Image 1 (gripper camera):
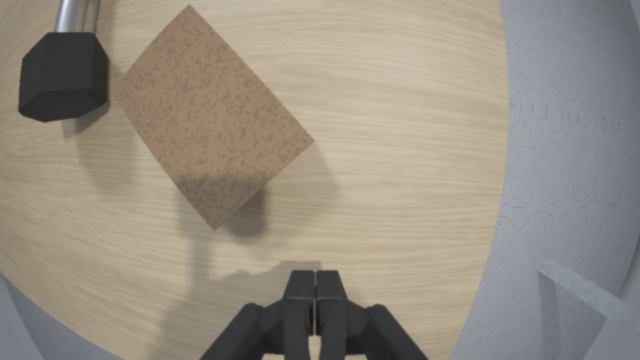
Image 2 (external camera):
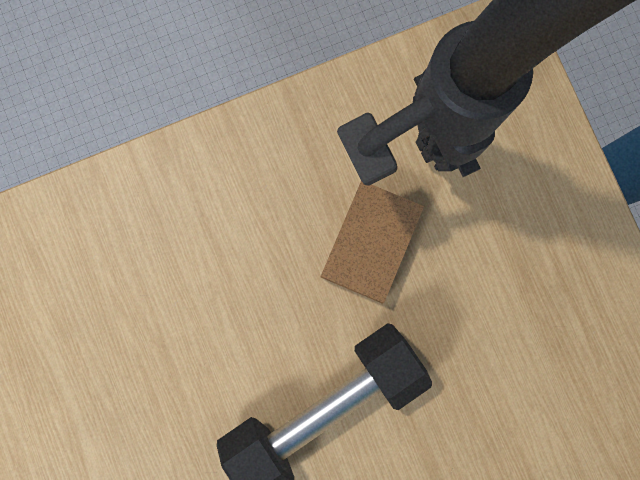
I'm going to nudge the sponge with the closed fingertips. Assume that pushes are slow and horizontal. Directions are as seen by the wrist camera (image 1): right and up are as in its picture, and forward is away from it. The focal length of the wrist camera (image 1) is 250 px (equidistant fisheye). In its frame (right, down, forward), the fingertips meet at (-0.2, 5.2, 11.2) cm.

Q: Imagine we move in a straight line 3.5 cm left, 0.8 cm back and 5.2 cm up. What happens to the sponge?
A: It slides along with almost no turn.

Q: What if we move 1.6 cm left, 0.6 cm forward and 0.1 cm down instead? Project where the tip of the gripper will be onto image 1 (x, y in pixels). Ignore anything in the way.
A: (283, 285)

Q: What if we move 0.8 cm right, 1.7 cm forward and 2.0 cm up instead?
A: (331, 241)

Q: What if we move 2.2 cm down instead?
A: (315, 326)

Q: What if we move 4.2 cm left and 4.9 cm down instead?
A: (241, 357)

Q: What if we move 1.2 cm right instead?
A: (339, 288)

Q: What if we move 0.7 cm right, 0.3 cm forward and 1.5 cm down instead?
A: (328, 312)
